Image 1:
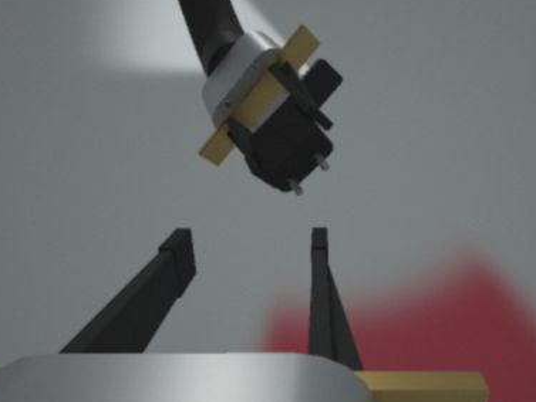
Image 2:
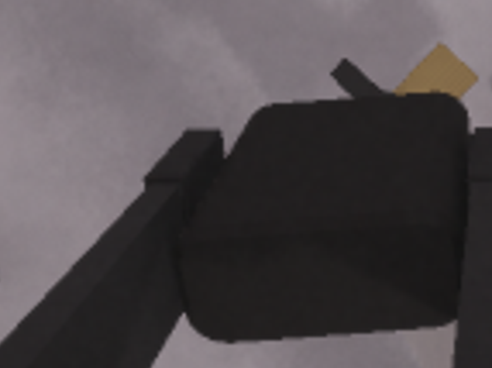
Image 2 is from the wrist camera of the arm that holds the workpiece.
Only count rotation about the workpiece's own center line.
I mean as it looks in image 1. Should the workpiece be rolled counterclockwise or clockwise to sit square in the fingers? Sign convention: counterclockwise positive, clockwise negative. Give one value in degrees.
4

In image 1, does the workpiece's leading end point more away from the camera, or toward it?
toward

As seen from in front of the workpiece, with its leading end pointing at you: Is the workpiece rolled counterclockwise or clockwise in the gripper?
clockwise
